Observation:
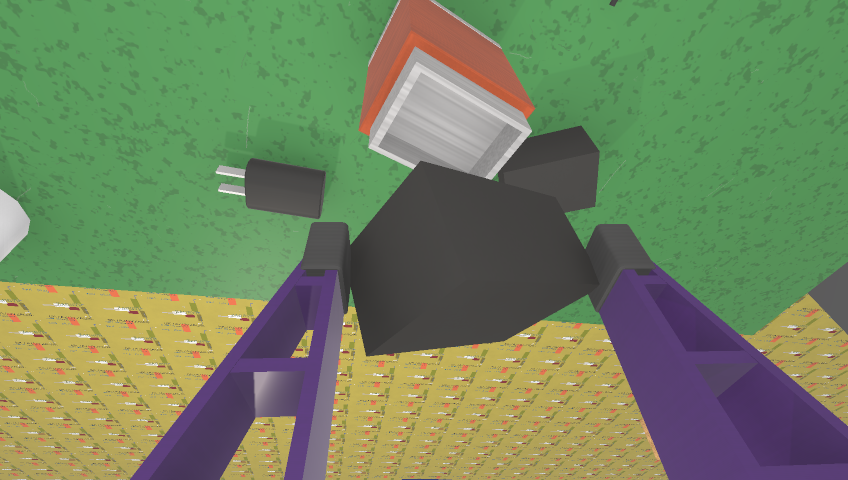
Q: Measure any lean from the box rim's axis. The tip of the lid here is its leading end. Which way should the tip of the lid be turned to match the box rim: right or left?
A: Right
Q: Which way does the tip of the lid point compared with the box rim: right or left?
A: Left
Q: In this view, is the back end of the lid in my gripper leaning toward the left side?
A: No
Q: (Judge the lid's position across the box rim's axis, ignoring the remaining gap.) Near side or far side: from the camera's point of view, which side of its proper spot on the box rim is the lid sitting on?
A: Far side
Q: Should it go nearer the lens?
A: Yes
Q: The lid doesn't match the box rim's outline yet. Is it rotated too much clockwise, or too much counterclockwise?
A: It's rotated too much clockwise.
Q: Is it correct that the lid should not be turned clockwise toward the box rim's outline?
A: Yes
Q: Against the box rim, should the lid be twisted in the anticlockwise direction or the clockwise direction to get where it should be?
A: anticlockwise
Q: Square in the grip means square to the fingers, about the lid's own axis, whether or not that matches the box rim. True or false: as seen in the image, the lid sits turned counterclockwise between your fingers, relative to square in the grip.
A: False
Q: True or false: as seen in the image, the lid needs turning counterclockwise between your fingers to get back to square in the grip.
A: True
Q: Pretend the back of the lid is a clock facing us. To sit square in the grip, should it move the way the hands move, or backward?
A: It should move backward, 32°.
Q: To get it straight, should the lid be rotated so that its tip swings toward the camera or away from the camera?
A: Away from the camera
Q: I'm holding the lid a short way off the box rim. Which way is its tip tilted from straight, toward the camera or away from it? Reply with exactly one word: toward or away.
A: toward
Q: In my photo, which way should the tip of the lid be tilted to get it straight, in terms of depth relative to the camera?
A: Away from the camera
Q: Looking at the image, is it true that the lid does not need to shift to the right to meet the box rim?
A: No
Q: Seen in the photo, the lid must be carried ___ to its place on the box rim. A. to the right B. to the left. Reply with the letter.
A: A
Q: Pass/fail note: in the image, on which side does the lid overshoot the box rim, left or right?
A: Left
